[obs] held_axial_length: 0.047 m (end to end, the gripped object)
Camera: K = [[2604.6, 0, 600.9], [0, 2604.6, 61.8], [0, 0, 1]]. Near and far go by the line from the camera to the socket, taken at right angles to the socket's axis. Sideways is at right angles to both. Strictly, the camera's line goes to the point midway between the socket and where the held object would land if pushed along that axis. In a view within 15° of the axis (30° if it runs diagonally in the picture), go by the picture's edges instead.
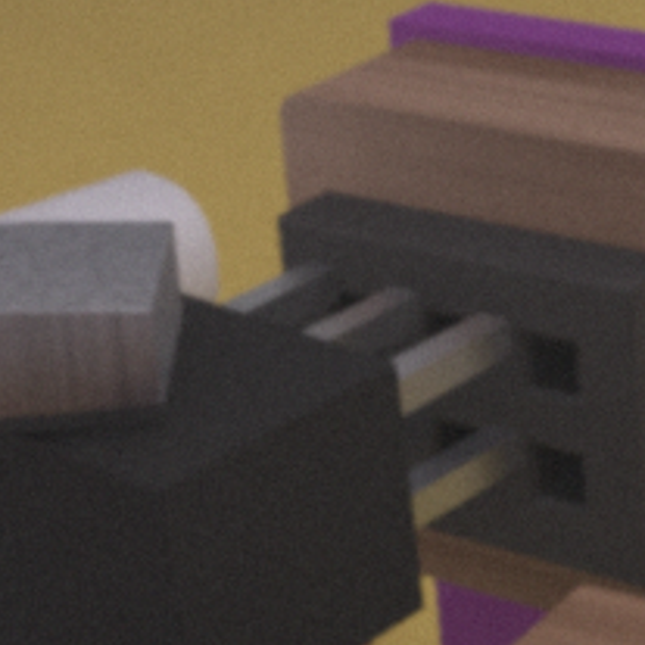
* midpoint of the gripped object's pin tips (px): (414, 360)
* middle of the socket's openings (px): (456, 400)
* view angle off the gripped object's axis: 52 deg
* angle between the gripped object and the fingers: 45 deg
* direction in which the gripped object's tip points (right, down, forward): [0.65, -0.30, 0.70]
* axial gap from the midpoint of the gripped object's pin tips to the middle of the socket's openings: 2 mm
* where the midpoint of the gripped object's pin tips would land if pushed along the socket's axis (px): (427, 352)
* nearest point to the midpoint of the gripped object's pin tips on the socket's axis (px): (442, 408)
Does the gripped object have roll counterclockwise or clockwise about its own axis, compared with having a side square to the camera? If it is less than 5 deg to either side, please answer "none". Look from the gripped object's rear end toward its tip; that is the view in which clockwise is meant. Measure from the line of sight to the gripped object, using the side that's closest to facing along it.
clockwise
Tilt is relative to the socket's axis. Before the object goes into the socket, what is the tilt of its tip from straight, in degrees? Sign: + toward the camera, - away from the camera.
+7°
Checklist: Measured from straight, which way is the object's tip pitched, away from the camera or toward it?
The tip is pitched 7° toward the camera.
